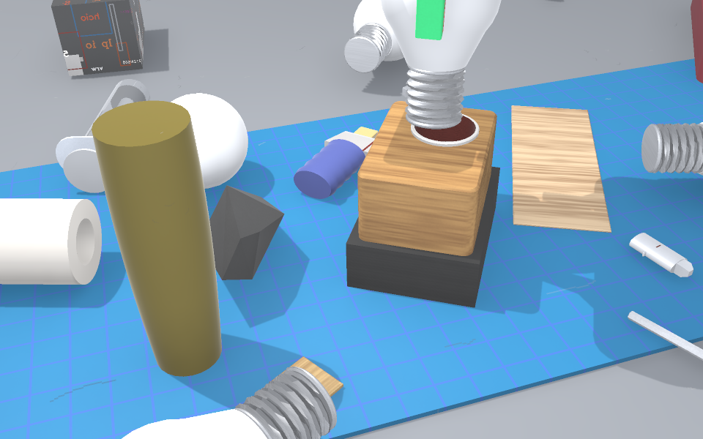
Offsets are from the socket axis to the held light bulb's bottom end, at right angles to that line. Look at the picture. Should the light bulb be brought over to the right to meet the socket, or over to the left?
right
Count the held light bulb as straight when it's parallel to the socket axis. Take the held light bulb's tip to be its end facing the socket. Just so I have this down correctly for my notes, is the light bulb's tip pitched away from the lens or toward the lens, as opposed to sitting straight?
Toward
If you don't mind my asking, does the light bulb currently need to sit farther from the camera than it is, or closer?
closer
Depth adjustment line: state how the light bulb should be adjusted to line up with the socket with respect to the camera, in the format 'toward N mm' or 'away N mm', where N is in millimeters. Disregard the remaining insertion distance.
toward 2 mm
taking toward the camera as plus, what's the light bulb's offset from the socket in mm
-2 mm
